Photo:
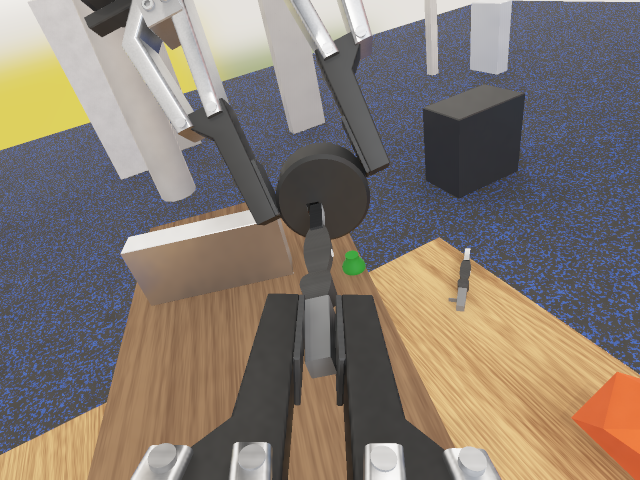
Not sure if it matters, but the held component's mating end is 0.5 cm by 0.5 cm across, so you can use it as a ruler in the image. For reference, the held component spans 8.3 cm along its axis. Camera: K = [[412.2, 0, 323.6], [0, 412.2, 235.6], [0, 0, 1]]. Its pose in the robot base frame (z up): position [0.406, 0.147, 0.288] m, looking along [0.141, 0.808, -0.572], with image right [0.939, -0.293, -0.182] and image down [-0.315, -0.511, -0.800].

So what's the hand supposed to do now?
Tilt the held component's back end 3° nearer to the camera, pivoting on its tip. Roll it 3° clockwise, as seen from its back end. Move the held component 1.5 mm to the left and 0.5 mm further from the camera. Then push it straight in.

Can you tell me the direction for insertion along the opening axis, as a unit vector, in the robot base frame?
[0.27, 0.96, -0.10]

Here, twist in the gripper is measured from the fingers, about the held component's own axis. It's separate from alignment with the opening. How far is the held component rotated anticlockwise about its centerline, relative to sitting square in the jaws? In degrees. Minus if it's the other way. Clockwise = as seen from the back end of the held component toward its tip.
16

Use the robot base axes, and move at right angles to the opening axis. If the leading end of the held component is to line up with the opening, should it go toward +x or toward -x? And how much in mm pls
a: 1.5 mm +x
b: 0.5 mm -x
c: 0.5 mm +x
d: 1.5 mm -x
d

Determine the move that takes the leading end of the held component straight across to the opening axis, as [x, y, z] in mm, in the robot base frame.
[-1.5, 0.4, -0.2]
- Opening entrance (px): (313, 208)
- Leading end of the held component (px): (317, 208)
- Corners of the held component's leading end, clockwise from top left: (310, 205), (321, 202), (324, 212), (313, 214)
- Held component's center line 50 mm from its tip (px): (319, 284)
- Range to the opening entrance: 17.7 cm
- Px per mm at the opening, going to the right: 2.3
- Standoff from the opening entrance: 1.3 mm
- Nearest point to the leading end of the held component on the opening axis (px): (313, 209)
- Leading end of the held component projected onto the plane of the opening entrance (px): (317, 207)
